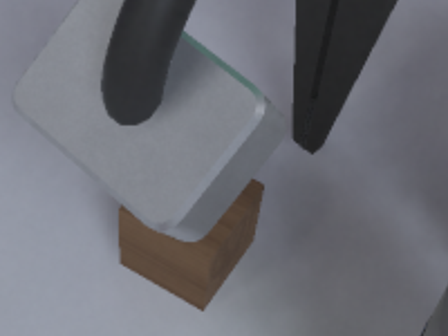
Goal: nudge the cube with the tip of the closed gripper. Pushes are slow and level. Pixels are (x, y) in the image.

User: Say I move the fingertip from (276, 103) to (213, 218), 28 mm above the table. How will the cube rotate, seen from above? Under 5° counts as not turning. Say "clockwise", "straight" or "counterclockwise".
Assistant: clockwise
